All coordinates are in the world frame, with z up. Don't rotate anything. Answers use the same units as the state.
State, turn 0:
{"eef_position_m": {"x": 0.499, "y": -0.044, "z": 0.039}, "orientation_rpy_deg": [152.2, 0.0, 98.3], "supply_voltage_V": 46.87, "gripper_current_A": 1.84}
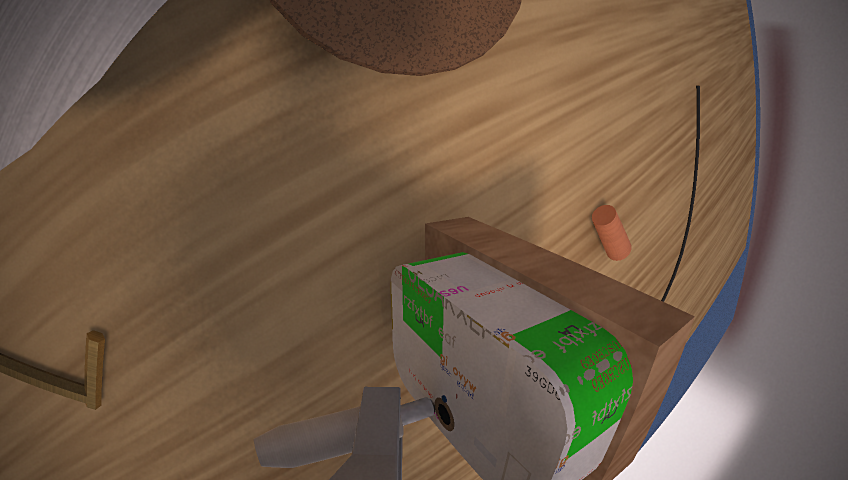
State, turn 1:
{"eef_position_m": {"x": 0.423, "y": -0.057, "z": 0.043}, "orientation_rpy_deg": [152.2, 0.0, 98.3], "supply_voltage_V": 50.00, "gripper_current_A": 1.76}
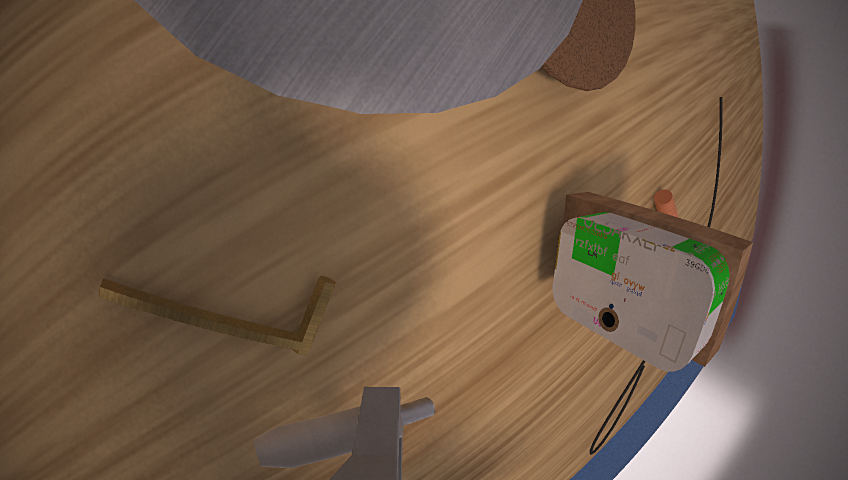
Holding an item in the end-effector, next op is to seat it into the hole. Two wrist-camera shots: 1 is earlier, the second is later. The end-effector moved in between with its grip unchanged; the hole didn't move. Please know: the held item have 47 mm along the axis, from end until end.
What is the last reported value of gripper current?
1.76 A
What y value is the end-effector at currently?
-0.057 m
